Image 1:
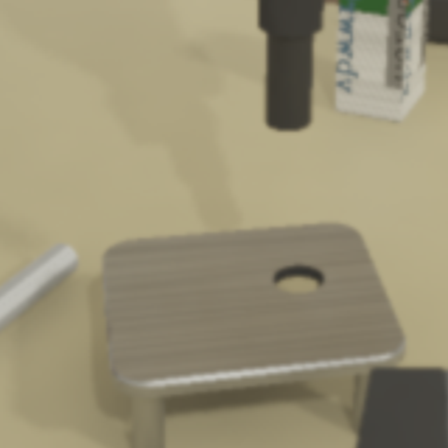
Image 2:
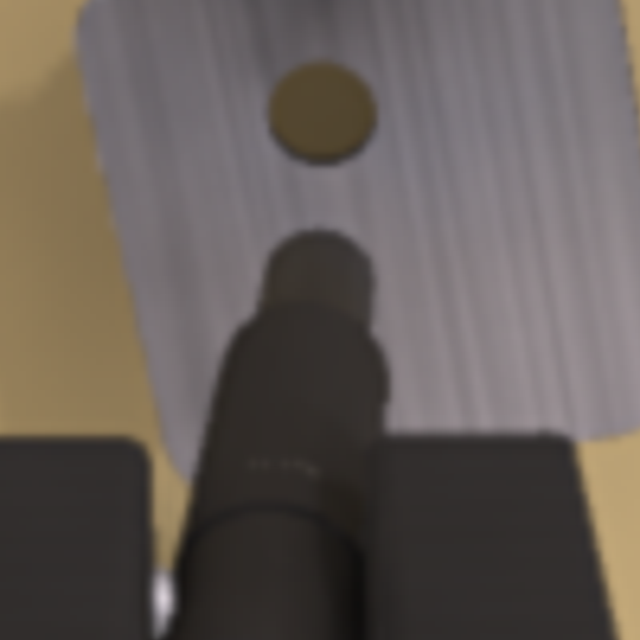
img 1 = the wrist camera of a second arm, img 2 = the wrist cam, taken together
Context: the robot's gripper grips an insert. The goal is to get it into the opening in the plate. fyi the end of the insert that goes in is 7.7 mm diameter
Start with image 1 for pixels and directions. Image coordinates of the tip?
(288, 123)
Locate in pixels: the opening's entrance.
(298, 278)
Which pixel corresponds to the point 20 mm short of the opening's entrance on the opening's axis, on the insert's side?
(301, 170)
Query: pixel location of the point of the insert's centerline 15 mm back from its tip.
(290, 35)
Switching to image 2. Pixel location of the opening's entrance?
(322, 114)
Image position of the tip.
(320, 279)
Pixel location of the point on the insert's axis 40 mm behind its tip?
(275, 566)
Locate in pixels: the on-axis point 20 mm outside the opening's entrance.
(318, 202)
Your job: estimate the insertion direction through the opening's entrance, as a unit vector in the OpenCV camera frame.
[0.01, -0.29, 0.96]
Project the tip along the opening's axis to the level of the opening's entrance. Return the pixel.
(325, 144)
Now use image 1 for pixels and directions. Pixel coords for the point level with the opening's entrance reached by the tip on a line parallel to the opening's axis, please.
(284, 279)
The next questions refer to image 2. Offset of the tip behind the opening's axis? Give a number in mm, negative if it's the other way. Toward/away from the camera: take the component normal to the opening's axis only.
2
